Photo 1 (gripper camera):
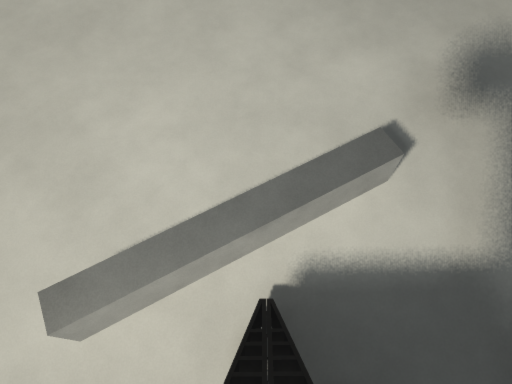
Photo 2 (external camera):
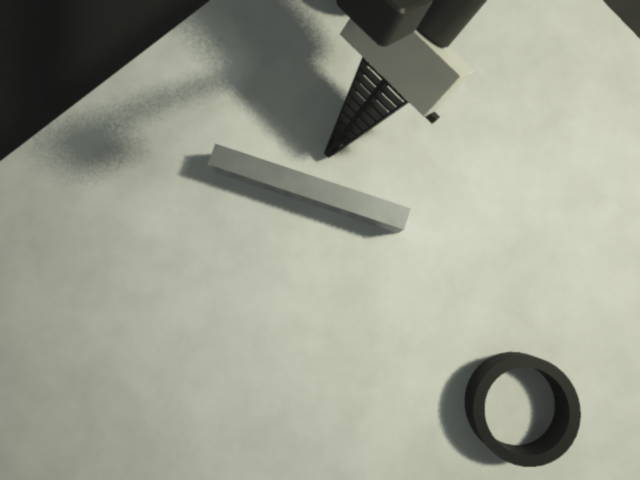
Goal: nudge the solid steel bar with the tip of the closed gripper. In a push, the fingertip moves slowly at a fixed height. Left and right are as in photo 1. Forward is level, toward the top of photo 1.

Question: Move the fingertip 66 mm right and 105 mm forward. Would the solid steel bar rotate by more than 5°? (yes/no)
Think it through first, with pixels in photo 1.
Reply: The push goes from (266, 309) to (367, 138).
In photo 1, it goes mostly up.
The center of mass is at (238, 228). Projected to the push's height, it's at (239, 234).
The push's line passes right of the center of mass.
Pushing up, right of the center of mass, turns it counterclockwise.
Answer: yes

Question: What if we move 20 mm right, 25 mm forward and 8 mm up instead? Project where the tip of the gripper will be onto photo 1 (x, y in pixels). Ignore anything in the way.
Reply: (304, 256)
